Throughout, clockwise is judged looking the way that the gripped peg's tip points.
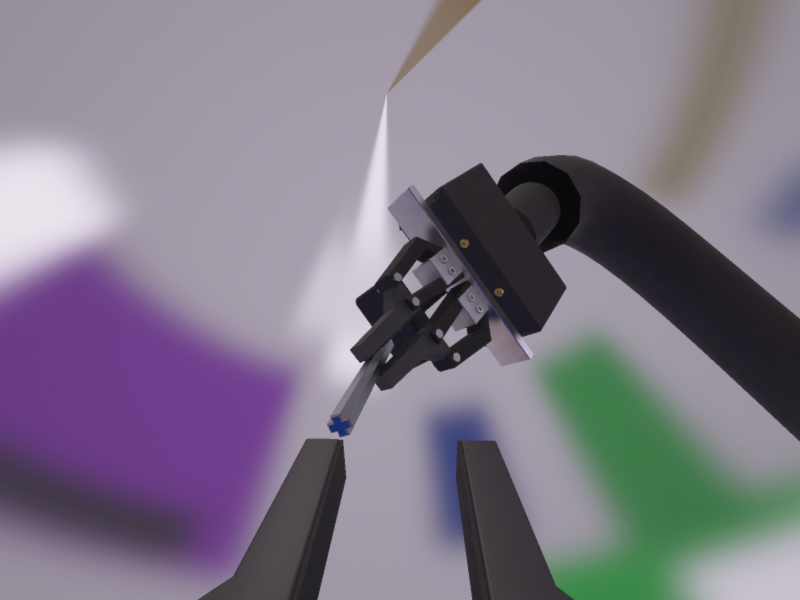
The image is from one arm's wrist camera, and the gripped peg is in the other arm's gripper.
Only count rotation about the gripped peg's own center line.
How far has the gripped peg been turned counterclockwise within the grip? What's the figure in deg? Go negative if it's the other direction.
15
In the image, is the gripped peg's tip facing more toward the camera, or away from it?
Toward
